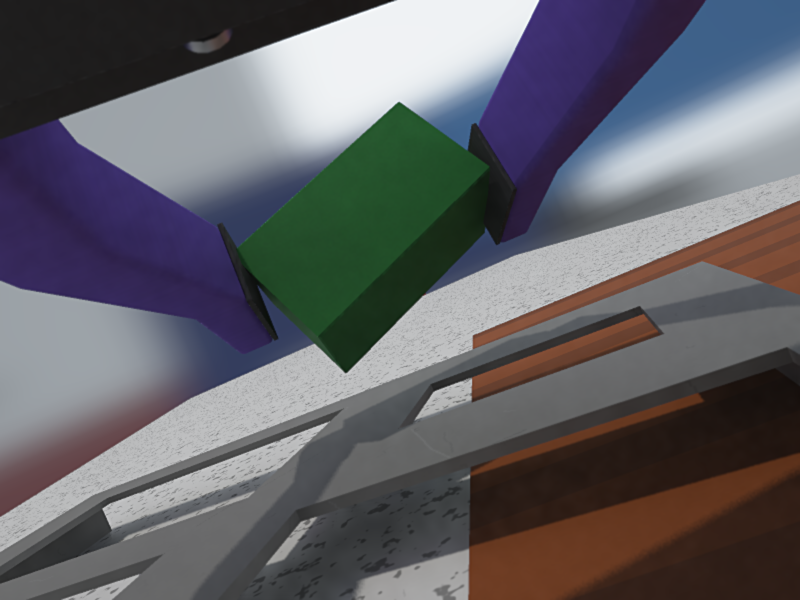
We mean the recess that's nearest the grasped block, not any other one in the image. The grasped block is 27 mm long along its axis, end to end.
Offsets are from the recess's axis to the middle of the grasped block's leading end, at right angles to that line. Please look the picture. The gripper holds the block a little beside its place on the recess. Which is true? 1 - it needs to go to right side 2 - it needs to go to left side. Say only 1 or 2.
1
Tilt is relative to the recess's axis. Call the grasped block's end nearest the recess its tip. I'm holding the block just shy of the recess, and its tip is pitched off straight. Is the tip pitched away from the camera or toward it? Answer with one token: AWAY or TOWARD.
TOWARD
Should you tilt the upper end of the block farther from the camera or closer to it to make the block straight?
closer
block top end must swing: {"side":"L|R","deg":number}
{"side":"R","deg":26}
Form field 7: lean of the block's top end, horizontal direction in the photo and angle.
Left, 26°
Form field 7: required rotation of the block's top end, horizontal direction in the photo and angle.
Right, 26°
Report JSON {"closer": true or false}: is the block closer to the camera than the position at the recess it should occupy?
{"closer": false}
